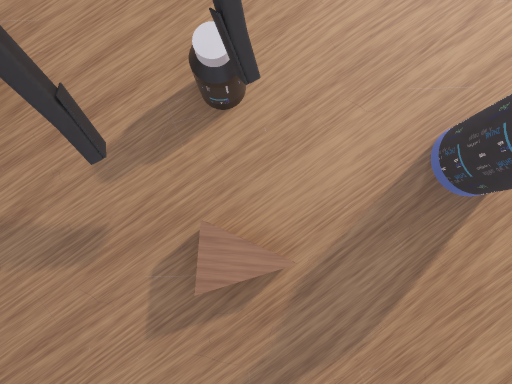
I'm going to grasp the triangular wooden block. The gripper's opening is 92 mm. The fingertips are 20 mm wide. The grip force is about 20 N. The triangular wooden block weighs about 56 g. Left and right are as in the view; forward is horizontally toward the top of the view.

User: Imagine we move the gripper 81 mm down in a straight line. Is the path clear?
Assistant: No.
